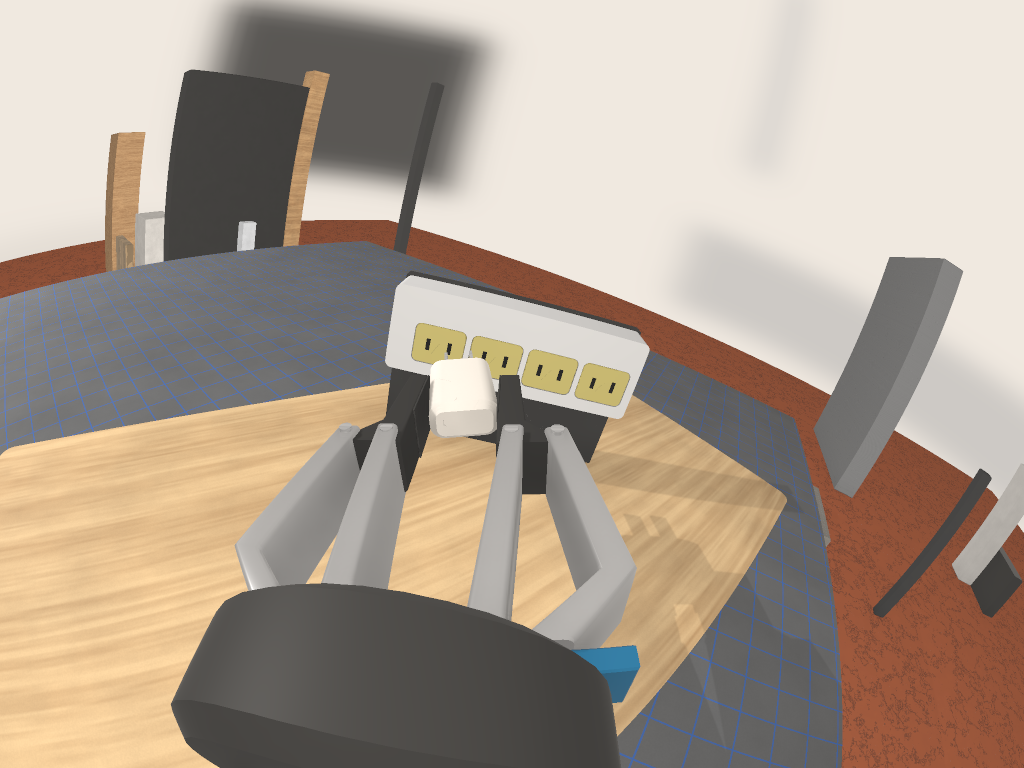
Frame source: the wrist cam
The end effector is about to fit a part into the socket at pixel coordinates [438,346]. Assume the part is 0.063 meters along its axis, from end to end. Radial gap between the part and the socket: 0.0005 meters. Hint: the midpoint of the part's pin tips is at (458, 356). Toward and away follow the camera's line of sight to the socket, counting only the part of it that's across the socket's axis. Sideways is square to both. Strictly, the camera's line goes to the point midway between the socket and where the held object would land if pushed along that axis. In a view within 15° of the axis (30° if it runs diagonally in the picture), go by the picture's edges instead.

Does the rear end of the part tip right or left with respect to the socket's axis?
Right
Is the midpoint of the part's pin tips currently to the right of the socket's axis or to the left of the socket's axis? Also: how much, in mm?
Right, 12.4 mm
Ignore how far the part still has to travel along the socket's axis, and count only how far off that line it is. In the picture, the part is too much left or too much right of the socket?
Too much right
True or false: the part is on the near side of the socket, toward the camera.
True
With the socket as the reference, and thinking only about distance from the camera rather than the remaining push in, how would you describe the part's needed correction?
Further from the camera
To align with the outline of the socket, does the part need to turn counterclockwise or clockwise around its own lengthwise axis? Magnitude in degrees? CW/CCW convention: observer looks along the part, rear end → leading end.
Clockwise, 14.5°
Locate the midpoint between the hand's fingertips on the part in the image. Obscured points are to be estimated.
(465, 397)
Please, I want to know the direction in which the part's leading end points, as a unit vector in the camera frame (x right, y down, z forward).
[-0.16, -0.48, 0.86]
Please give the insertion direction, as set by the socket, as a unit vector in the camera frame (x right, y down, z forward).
[0.00, -0.45, 0.90]
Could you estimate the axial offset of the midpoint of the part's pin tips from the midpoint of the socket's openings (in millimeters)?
24.7 mm
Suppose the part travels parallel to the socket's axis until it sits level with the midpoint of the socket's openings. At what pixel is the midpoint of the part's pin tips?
(463, 340)
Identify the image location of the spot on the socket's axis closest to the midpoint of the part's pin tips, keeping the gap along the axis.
(430, 363)
